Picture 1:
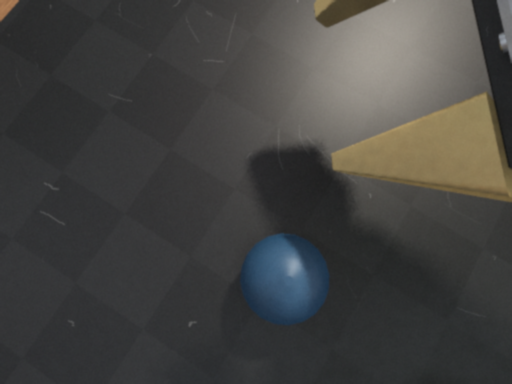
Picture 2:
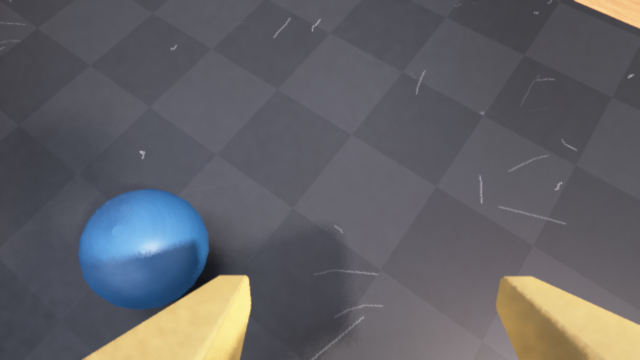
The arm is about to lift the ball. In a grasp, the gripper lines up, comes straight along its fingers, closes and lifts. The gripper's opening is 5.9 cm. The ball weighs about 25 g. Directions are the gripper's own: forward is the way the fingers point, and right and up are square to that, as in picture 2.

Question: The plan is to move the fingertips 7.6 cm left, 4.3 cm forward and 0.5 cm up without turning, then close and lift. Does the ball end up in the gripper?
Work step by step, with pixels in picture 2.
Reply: Open fingertips: (52, 198) and (222, 197)
Their height above the table: 3.7 cm
Way in: clear.
The fingers overlap it by 1.3 cm from their tips.
They meet a corner or a slope.
That's too steep for friction to hold.
Answer: No.

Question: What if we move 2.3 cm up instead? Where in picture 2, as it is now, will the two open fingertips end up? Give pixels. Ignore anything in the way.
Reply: (241, 205) and (514, 205)

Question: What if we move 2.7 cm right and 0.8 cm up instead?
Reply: (363, 264) and (623, 264)

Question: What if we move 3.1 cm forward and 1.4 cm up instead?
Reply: (265, 186) and (463, 185)

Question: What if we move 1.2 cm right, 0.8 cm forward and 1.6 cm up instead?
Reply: (300, 213) and (545, 213)
